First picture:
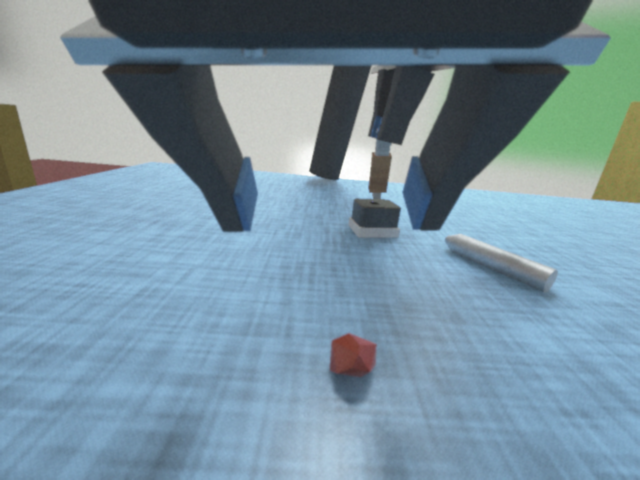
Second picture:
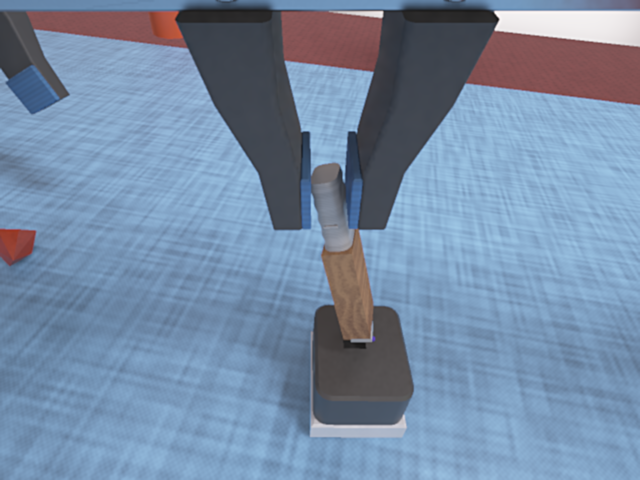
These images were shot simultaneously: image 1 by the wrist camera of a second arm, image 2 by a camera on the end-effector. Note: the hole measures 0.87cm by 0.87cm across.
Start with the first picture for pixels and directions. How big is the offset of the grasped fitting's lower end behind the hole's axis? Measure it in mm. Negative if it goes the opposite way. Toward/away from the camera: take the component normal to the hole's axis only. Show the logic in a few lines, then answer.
The first picture: lower end at [376, 197], hole at [374, 203]
The second picture: lower end at [362, 334], hole at [354, 338]
Let g be the gap along the axis, d the offset away from the first picture's camera, and s the offset to the right in the first picture
s ≈ 0.7 mm
In the first picture it looks 6.0 mm out along the axis: 0.97 g + 0.23 d = 6.0
In the second picture it looks 2.7 mm across the axis (right is positive): 0.99 d - 0.13 s = 2.7
Solving: g = 5.5 mm, d = 2.8 mm
Answer: 2.8
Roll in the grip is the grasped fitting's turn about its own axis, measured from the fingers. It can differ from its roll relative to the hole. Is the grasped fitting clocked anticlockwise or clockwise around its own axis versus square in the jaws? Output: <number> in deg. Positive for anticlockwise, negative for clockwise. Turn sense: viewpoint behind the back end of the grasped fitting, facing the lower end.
-11
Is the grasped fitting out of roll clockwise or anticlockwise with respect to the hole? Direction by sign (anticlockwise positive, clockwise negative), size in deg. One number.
-11
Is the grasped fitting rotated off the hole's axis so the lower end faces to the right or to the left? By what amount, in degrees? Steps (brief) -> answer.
Lower end at [376, 197]
50 mm back along its center line: [382, 148]
If it were straight, that would be at [384, 145]
The difference has a component of 1.0 px to the left
At about 1.1 px/mm, that's 1.0 / 1.1 = 0.9 mm
Its back end leans asin(0.9 / 50) = 1° that way, so its lower end points to the right
Answer: right, 1 deg
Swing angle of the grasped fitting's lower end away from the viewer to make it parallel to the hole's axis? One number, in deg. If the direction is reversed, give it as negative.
-18
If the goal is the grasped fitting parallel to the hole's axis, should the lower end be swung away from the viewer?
no
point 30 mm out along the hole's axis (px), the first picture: [379, 172]
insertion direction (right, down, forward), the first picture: [-0.08, 0.93, 0.35]
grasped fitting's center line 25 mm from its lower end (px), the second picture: [350, 284]
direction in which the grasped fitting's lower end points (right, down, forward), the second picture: [0.22, 0.81, 0.55]
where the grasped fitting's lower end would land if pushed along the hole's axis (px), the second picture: [360, 342]
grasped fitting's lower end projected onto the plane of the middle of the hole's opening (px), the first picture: [375, 202]
